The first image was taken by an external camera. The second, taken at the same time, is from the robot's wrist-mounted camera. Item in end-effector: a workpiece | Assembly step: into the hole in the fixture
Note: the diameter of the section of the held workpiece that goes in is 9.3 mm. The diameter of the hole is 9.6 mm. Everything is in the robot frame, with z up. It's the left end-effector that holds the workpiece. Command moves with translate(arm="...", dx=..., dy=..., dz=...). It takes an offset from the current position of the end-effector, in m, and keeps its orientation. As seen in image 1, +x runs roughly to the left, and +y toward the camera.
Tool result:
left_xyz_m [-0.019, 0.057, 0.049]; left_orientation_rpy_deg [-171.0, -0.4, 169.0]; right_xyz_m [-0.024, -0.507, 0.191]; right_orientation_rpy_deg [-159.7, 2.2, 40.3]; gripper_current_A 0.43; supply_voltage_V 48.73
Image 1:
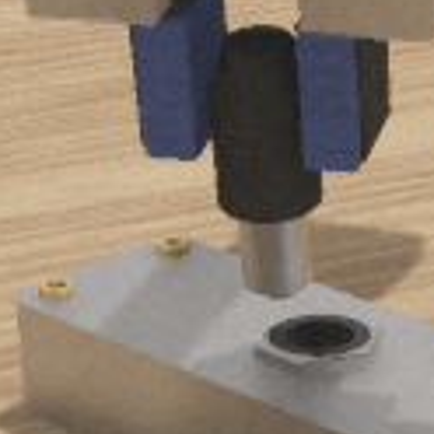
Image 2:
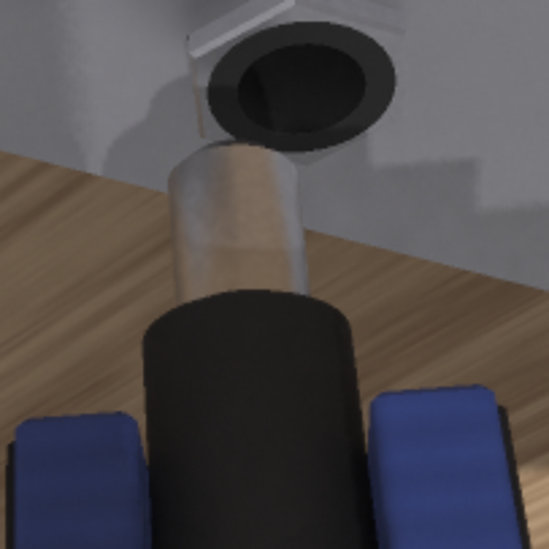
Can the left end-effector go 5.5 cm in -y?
translate(arm="left", dx=0.000, dy=-0.055, dz=0.000)
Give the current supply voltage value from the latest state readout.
48.73 V
